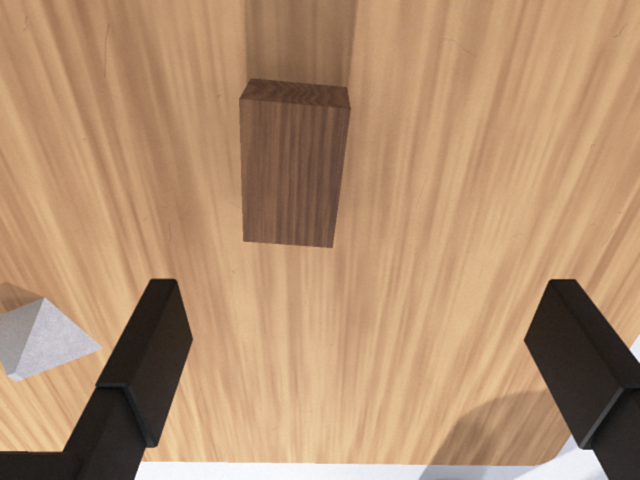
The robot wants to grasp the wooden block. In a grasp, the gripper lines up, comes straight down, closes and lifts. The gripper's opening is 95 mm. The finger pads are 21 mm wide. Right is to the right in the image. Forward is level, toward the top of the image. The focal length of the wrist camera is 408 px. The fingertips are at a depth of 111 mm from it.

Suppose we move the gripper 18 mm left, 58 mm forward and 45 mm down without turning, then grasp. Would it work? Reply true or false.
false

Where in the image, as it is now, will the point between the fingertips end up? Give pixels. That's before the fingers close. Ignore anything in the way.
[296, 46]

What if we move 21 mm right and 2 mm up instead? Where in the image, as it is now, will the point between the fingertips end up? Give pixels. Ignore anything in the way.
[438, 315]

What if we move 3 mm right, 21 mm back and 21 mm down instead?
[360, 309]

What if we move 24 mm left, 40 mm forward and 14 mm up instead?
[247, 213]

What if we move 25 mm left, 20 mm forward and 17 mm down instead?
[268, 215]

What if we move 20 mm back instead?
[356, 357]

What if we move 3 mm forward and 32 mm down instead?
[353, 235]

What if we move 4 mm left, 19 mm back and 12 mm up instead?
[345, 391]
